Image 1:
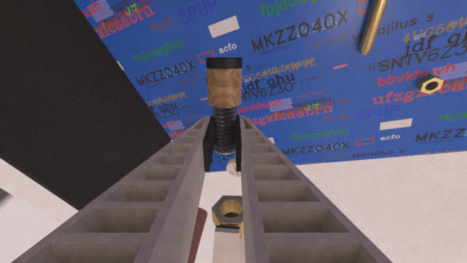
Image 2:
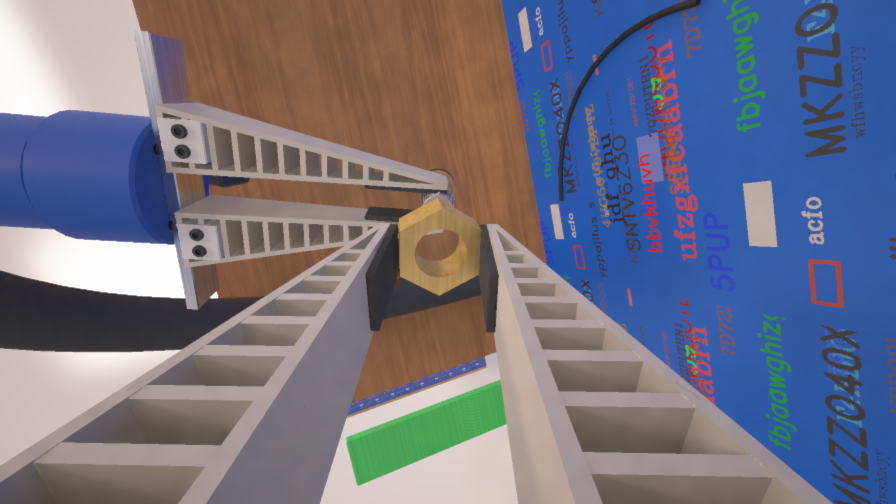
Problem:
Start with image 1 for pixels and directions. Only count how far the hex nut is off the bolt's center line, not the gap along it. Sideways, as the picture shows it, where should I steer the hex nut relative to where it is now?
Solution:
Further left
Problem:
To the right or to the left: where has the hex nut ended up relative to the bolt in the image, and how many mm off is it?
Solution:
To the right, 3.7 mm
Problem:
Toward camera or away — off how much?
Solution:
1.3 mm toward the camera.
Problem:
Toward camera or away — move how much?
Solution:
1.3 mm away from the camera.
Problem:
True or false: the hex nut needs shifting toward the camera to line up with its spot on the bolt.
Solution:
False
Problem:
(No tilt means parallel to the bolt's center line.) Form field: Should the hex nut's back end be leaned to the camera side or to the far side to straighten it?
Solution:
The back end should be leaned 6° to the camera side.
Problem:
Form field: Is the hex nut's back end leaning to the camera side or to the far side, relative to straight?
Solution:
The back end leans 6° to the far side.
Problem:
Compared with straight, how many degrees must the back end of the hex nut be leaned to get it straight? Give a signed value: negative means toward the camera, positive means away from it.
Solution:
-6°
